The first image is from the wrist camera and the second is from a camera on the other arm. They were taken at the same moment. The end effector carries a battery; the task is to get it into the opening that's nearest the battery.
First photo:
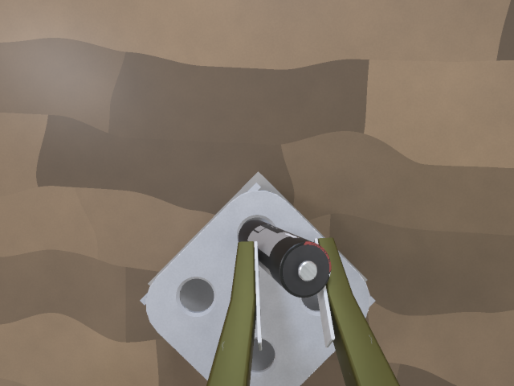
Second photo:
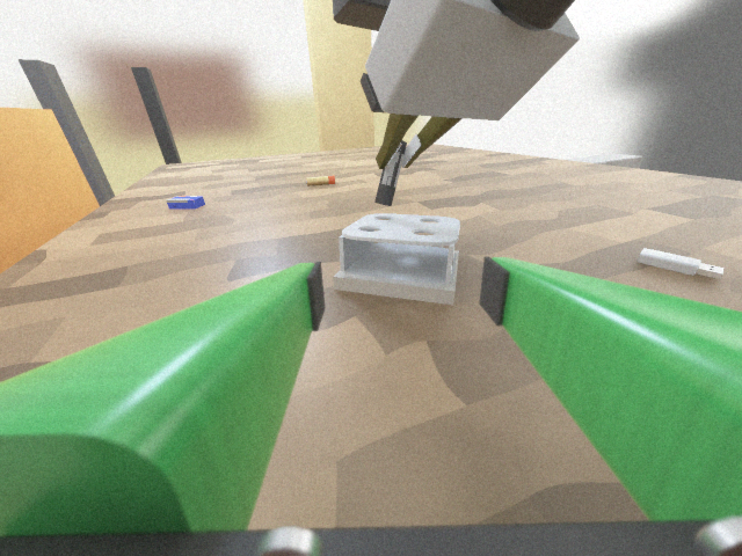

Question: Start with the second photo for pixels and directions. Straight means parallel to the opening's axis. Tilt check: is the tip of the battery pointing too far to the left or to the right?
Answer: left
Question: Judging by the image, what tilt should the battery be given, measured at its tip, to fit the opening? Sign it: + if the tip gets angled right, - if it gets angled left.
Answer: 13°
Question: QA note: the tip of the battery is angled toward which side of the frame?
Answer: Left
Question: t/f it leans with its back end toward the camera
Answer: false
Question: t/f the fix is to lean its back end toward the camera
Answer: true
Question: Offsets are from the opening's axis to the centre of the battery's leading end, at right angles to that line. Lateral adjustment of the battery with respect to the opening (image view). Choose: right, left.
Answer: Right
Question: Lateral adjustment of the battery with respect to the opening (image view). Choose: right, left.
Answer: Right
